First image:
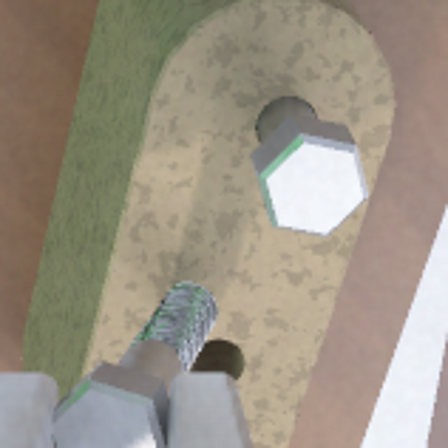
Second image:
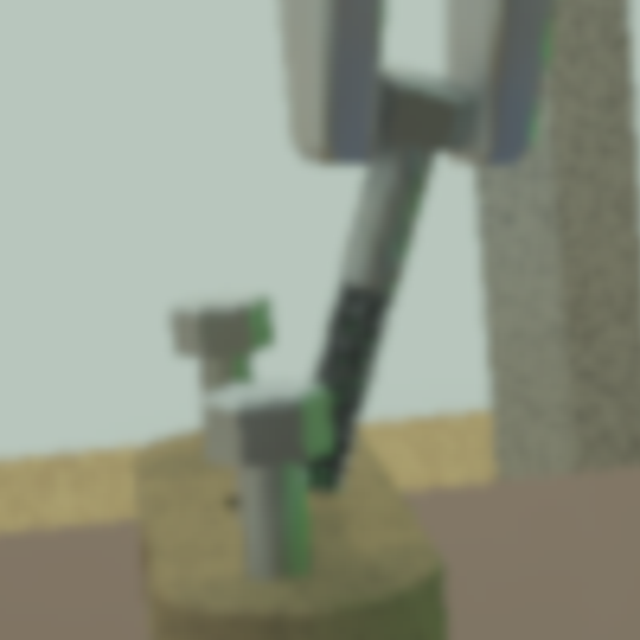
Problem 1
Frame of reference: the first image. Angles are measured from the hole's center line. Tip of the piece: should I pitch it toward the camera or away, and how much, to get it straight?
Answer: Toward, 15°
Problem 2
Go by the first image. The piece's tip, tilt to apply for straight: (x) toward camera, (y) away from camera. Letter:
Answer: x
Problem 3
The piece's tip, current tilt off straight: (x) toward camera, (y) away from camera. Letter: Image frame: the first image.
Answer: y
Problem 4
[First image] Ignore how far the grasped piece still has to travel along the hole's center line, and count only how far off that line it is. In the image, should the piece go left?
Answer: No
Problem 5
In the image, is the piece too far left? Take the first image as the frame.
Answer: Yes
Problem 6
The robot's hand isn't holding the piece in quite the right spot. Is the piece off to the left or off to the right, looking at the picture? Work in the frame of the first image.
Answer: It's off to the left.
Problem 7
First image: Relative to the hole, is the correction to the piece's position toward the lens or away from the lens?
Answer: Away from the lens
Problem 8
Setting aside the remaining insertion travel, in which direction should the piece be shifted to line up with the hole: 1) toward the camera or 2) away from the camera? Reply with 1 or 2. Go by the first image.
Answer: 2
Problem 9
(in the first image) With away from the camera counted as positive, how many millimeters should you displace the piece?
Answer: 8.7 mm
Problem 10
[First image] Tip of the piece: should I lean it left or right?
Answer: Left.
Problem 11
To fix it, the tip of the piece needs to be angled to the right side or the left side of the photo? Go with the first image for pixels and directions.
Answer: It needs to be angled to the left side.
